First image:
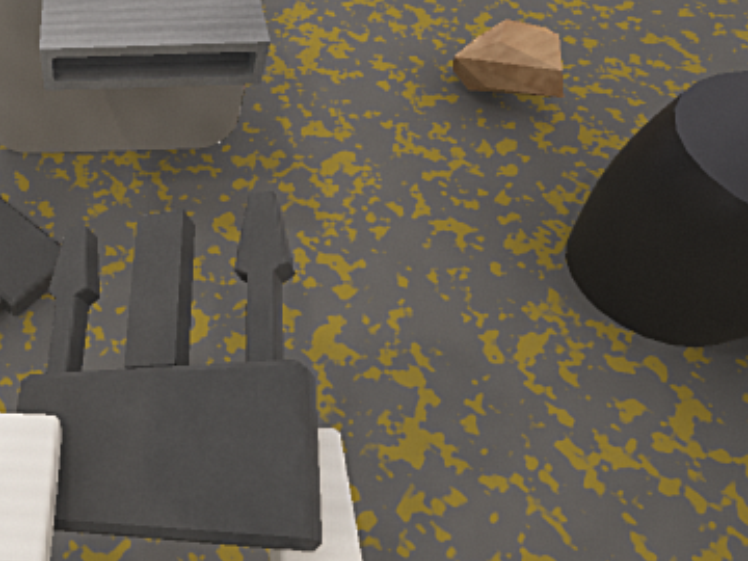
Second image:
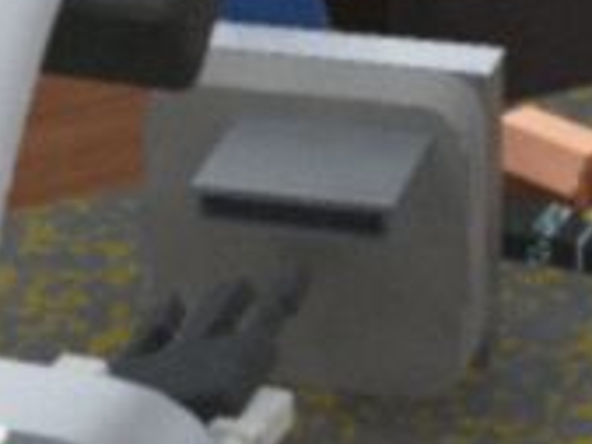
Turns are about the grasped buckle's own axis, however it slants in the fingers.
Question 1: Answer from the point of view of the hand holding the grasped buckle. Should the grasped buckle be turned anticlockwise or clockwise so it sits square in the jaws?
Clockwise
